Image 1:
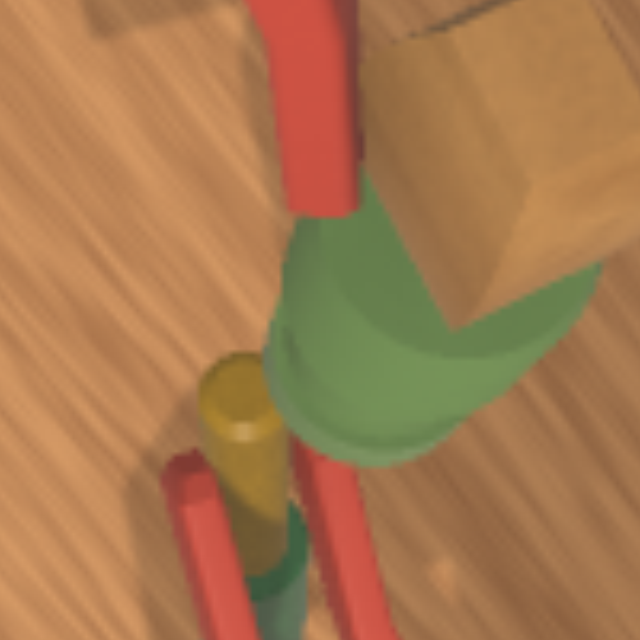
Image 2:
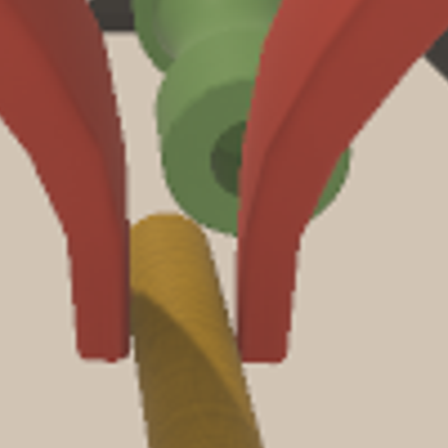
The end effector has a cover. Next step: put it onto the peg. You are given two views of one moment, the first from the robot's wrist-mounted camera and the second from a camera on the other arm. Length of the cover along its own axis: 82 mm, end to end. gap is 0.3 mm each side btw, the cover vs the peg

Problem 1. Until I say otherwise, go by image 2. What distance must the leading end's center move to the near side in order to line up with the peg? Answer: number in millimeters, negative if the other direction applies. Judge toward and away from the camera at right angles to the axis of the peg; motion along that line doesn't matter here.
-1.4
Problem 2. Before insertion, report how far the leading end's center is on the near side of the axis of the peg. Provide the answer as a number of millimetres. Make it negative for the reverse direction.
1.4
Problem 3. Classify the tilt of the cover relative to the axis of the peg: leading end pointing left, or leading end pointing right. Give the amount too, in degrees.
Left, 3.2°
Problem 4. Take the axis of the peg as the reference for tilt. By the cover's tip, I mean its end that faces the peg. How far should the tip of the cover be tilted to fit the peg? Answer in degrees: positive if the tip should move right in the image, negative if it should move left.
+3.2°
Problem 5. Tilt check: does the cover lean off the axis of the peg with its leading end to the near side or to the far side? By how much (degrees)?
Far side, 8.6°
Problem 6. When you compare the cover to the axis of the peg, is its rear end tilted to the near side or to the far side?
Near side
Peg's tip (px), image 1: (243, 391)
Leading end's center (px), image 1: (370, 360)
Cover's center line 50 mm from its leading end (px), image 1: (459, 222)
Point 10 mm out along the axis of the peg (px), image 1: (242, 353)
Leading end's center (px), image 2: (257, 159)
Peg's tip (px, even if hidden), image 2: (163, 249)
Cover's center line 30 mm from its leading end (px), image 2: (224, 14)
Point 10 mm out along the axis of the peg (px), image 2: (154, 205)
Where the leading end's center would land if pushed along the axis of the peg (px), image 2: (273, 202)
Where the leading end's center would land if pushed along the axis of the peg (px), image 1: (366, 399)
